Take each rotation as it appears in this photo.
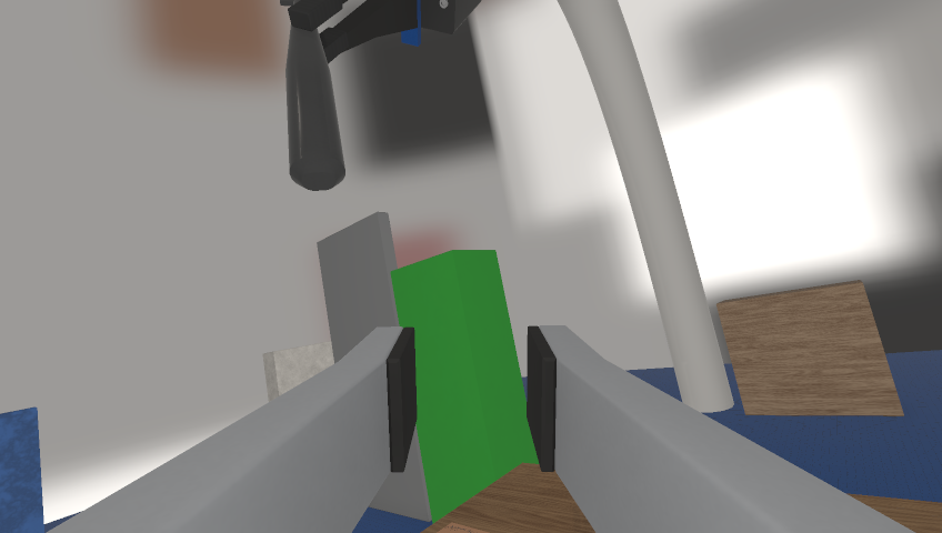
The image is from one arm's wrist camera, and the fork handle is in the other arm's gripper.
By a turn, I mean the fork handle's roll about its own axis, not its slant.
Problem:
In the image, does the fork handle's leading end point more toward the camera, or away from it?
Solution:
toward

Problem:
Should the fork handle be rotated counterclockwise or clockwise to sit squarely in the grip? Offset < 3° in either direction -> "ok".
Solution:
counterclockwise

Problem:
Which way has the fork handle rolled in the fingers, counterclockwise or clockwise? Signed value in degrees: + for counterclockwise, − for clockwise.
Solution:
-6
